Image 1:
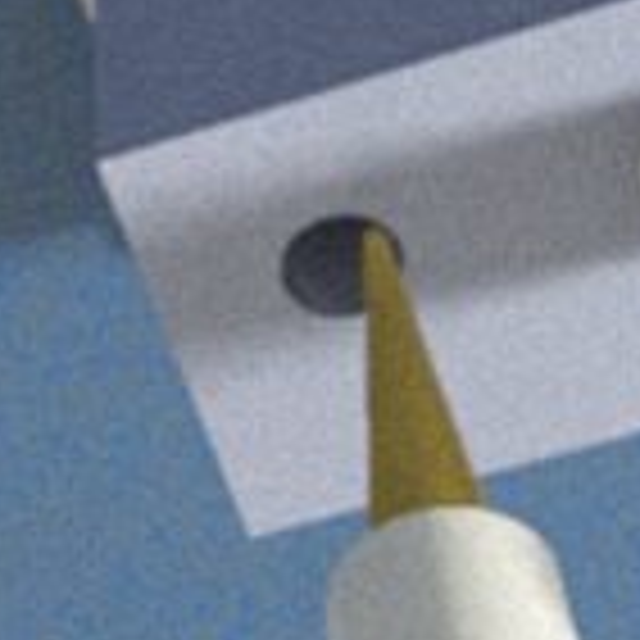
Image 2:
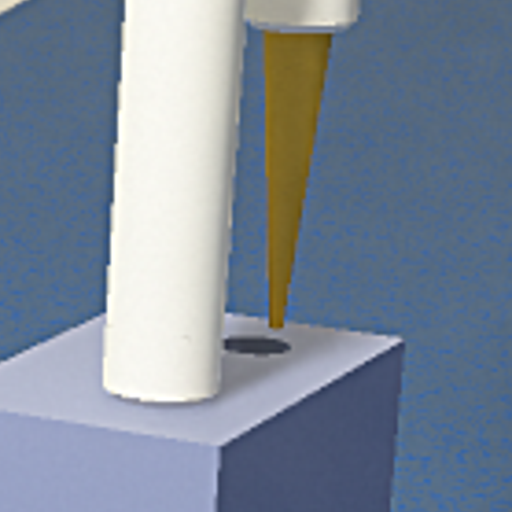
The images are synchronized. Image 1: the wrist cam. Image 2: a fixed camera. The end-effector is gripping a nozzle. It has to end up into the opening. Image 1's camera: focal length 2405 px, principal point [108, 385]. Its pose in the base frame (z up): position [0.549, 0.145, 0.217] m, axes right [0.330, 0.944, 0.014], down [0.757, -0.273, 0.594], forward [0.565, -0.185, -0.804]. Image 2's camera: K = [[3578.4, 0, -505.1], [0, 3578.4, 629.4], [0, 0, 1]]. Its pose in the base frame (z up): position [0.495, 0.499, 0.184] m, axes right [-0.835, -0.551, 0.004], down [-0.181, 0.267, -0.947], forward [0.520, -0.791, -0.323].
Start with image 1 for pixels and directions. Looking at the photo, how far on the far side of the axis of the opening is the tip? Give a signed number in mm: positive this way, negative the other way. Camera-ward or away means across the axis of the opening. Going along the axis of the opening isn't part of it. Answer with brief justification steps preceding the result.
Image 1: tip at [374, 239], opening at [342, 267]
Image 2: tip at [275, 327], opening at [254, 345]
Let g be the gap along the axis, d the offset away from image 1's camera, and s the offset to the right in image 1
s ≈ 2.3 mm
In image 1 it looks -1.4 mm out along the axis: 0.56 g + 0.83 d - 0.01 s = -1.4
In image 2 it looks 2.1 mm out along the axis: 0.97 g + 0.11 d - 0.21 s = 2.1
Solving: g = 3.1 mm, d = -3.7 mm
So: -3.7
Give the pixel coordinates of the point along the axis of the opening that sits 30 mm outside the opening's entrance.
[393, 571]
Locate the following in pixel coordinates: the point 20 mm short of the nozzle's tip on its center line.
[411, 434]
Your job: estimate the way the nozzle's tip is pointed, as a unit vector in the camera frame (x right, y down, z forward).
[-0.01, -0.59, 0.80]
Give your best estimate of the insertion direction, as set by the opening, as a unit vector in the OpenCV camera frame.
[-0.01, -0.59, 0.80]
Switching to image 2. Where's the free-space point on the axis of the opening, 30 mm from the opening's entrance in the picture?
[274, 74]
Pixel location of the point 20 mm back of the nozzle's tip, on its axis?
[289, 145]
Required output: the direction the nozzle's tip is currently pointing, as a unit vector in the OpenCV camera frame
[0.00, 0.95, 0.32]
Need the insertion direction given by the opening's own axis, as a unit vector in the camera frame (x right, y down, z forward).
[0.00, 0.95, 0.32]
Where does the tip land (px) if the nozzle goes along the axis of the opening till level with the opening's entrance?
[273, 355]
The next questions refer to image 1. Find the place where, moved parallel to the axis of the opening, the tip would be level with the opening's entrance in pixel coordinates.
[369, 213]
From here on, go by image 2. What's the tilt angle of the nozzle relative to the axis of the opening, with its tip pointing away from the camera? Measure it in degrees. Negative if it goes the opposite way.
0
